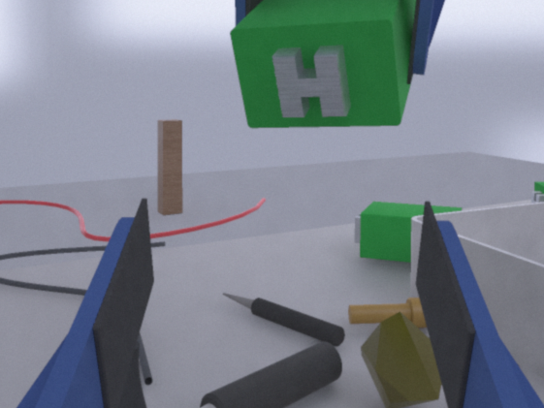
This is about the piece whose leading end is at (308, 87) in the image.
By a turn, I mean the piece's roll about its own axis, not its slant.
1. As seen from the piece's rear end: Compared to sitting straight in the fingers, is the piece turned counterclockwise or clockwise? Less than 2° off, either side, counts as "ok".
clockwise
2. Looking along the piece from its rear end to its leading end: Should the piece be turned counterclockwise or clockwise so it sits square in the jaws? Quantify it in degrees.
counterclockwise, 10°
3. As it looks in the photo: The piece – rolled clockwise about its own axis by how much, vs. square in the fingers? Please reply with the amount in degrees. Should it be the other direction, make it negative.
-10
